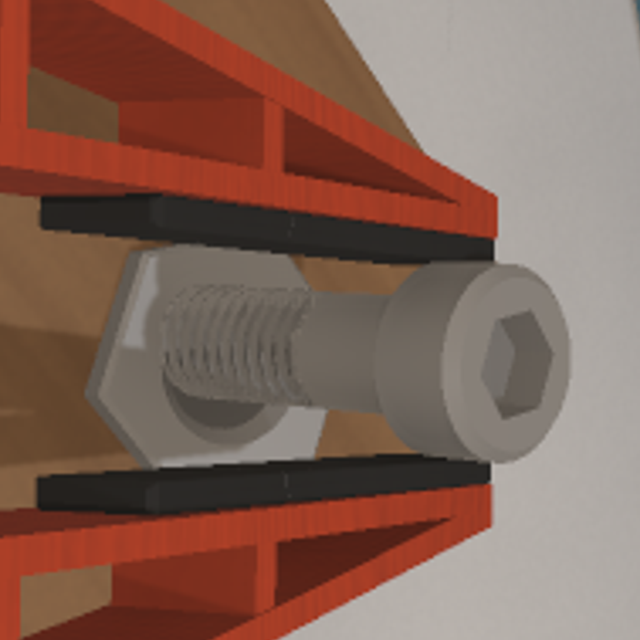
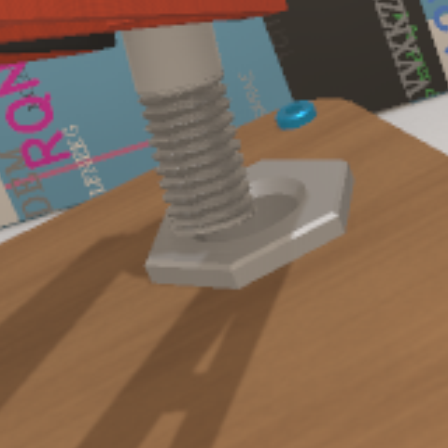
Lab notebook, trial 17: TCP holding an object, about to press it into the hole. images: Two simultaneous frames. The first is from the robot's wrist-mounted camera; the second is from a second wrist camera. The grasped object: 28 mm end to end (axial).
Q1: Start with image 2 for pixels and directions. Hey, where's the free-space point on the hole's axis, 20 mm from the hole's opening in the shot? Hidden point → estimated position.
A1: (168, 10)
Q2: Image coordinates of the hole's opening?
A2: (247, 208)
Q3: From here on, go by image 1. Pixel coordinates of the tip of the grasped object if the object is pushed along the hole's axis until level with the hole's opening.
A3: (192, 340)
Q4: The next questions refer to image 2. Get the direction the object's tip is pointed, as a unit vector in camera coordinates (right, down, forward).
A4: [0.21, 0.96, 0.15]
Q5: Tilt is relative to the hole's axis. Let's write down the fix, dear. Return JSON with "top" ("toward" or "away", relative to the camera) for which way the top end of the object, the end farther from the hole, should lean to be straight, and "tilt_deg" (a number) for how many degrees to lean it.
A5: {"top": "toward", "tilt_deg": 9}
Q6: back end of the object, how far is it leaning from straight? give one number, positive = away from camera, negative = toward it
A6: +9°
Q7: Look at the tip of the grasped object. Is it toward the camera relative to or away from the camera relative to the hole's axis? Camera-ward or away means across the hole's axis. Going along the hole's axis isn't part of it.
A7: Toward
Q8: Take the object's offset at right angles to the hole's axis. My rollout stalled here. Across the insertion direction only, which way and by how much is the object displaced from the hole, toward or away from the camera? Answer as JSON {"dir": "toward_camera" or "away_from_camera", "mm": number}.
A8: {"dir": "toward_camera", "mm": 2}
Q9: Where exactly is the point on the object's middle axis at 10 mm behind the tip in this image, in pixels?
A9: (187, 113)
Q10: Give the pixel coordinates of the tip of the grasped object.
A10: (213, 221)
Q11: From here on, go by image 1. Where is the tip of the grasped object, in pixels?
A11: (199, 340)
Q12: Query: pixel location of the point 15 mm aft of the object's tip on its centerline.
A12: (359, 352)
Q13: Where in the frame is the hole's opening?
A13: (232, 366)
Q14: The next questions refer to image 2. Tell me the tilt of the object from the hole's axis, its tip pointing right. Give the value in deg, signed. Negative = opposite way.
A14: -8
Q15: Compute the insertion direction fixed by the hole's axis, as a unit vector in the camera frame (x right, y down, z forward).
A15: [0.31, 0.89, 0.32]
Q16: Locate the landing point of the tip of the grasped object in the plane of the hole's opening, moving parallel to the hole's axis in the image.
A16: (217, 230)
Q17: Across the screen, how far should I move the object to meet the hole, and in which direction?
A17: 3 mm to the right
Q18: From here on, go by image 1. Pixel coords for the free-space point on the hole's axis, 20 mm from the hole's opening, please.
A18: (402, 371)
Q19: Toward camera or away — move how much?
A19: 3 mm away from the camera.
